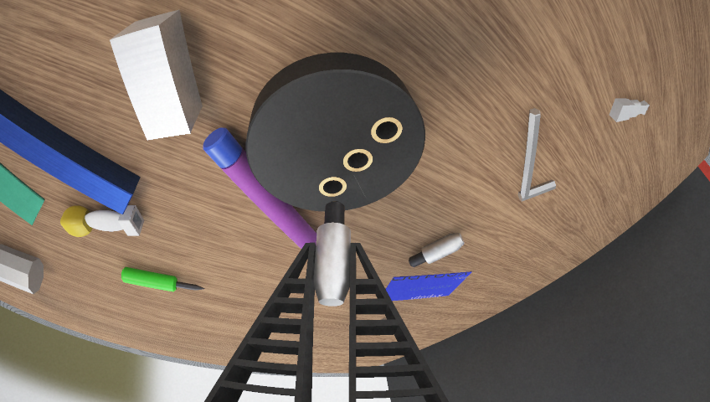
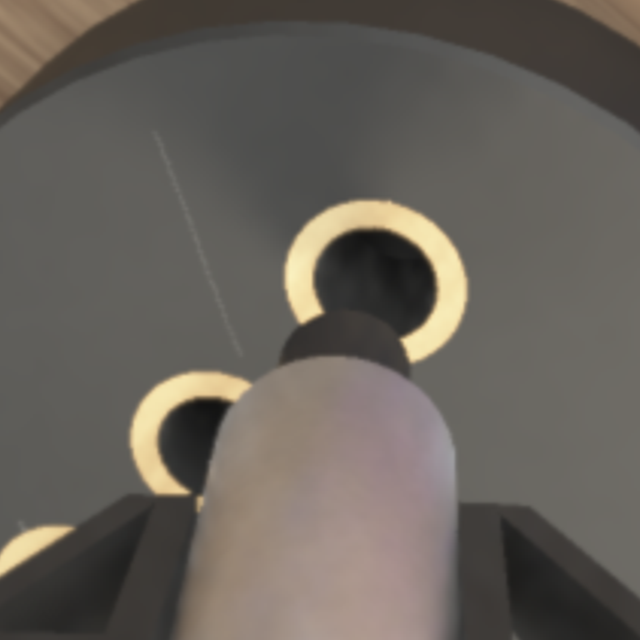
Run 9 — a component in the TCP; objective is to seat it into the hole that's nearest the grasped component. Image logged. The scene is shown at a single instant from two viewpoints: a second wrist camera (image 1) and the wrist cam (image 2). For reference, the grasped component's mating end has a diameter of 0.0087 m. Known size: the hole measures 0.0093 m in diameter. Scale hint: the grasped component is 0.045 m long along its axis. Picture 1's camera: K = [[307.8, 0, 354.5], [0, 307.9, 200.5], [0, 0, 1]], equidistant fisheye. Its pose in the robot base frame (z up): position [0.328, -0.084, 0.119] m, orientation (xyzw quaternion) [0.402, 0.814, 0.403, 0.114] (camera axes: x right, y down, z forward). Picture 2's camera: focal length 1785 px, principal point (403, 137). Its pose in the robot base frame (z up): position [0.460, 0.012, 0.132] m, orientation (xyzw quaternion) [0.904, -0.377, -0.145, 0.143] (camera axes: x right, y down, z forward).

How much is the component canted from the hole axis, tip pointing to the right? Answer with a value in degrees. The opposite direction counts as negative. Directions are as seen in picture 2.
-6.6
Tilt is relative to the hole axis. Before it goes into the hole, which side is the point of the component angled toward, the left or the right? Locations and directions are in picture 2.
It's angled toward the left.
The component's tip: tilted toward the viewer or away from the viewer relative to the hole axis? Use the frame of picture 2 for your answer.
away
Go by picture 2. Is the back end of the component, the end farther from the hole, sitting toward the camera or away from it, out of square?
Toward the camera
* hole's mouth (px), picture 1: (332, 187)
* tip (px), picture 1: (335, 205)
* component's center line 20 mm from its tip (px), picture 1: (333, 244)
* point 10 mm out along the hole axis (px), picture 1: (334, 203)
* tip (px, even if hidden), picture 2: (345, 362)
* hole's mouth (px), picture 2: (375, 284)
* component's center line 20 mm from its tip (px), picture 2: (329, 520)
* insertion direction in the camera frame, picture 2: [0.16, -0.37, 0.92]
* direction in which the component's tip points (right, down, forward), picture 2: [0.01, -0.32, 0.95]
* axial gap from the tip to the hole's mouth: 0.0113 m
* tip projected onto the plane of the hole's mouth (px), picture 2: (374, 286)
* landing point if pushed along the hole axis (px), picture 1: (332, 186)
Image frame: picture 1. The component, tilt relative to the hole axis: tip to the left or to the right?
right
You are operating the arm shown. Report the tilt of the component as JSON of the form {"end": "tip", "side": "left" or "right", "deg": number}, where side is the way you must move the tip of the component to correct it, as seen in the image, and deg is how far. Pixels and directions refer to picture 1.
{"end": "tip", "side": "left", "deg": 8.1}
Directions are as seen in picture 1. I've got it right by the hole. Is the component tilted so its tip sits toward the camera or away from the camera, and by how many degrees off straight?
Tip toward the camera, 3.3°
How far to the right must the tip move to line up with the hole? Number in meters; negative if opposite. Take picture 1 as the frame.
-0.0001
